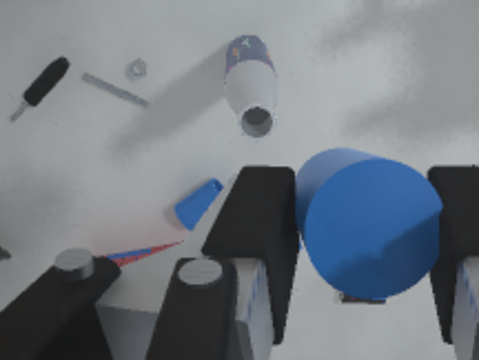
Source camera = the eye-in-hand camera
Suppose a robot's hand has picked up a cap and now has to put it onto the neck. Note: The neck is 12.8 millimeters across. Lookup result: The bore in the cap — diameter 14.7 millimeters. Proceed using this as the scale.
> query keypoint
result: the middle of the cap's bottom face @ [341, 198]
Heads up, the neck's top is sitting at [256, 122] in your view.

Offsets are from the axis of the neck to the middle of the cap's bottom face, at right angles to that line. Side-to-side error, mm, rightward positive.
13.9 mm
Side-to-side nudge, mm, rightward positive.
-13.9 mm
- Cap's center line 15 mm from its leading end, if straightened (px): [361, 241]
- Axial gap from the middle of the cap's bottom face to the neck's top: 79.3 mm
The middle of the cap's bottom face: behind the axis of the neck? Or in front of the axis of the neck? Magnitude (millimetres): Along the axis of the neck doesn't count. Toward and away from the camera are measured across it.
8.2 mm in front
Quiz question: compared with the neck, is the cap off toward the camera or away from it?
Toward it
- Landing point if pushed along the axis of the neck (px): [291, 87]
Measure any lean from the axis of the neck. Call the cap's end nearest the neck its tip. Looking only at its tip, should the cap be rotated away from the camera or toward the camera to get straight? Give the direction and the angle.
Toward the camera, 18.2°
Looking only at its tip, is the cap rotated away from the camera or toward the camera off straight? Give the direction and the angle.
Away from the camera, 18.2°
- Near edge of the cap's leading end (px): [326, 149]
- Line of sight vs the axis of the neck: 18.5°
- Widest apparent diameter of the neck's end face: 39 px
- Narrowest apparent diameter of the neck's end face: 37 px
